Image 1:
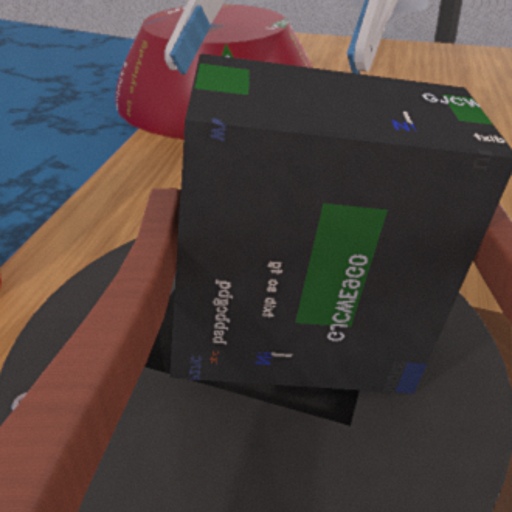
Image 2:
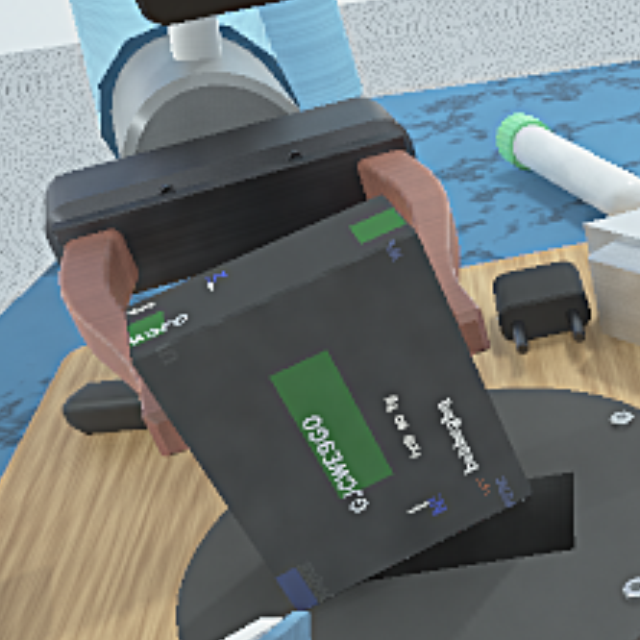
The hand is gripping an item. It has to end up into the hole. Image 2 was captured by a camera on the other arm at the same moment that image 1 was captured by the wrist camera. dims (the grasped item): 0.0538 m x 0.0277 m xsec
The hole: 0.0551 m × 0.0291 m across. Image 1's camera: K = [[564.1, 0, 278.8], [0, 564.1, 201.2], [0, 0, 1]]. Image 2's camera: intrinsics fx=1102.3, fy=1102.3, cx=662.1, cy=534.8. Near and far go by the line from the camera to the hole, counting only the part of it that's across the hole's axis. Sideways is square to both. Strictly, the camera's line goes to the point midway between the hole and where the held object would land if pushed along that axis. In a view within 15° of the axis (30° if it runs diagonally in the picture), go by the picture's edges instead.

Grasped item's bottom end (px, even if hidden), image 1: (291, 338)
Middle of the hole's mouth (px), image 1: (252, 345)
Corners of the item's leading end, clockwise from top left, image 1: (185, 290), (387, 306), (410, 392), (172, 377)
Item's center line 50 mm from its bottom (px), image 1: (332, 158)
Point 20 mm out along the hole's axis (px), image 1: (251, 282)
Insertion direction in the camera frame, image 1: [-0.01, 0.84, 0.54]
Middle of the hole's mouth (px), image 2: (451, 527)
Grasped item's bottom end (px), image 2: (404, 522)
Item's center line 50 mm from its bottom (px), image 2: (296, 326)
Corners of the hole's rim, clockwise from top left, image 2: (339, 507), (572, 471), (574, 549), (318, 588)
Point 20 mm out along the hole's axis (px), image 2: (427, 453)
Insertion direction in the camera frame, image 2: [0.13, 0.78, 0.61]
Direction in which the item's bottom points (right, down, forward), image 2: [0.27, 0.74, 0.61]
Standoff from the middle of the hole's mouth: 4 mm
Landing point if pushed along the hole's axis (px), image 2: (409, 537)
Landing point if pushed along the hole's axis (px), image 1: (290, 350)
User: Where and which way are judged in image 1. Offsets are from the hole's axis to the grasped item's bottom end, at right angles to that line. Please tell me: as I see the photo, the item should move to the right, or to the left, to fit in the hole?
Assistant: To the left
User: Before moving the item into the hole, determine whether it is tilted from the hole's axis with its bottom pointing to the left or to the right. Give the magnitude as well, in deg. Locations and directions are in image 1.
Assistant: Left, 7.8°
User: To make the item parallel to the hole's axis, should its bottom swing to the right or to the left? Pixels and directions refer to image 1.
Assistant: Right
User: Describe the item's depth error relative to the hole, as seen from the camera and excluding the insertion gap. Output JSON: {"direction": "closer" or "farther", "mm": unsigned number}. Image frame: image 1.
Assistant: {"direction": "closer", "mm": 2}
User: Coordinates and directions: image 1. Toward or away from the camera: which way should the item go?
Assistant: Away from the camera
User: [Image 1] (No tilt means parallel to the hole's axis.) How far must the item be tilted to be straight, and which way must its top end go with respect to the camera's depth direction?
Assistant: 2.1 degrees, top end away from the camera
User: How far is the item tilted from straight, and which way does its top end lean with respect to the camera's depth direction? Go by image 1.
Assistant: 2.1 degrees, top end toward the camera
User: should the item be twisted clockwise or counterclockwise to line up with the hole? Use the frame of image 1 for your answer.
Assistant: clockwise
